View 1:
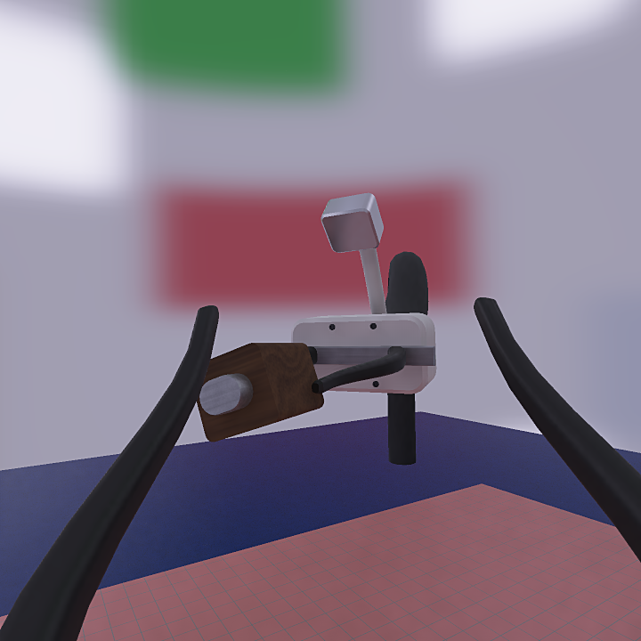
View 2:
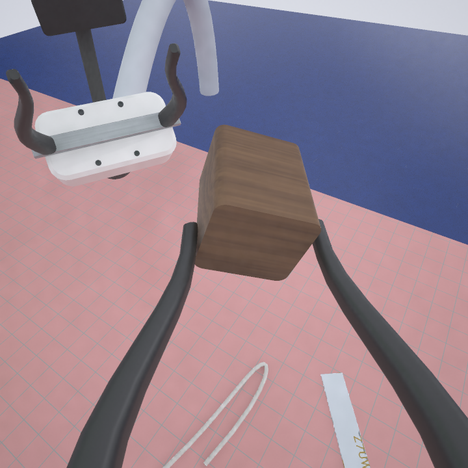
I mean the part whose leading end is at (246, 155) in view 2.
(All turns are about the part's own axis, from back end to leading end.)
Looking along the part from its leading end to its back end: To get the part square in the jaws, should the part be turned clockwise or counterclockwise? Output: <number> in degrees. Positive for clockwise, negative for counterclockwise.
19
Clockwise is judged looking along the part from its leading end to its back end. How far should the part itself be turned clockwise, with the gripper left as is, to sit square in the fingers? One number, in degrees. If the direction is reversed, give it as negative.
19
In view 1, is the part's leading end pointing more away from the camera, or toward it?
toward
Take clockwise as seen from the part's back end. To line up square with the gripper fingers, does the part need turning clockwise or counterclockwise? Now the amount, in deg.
counterclockwise, 19 deg
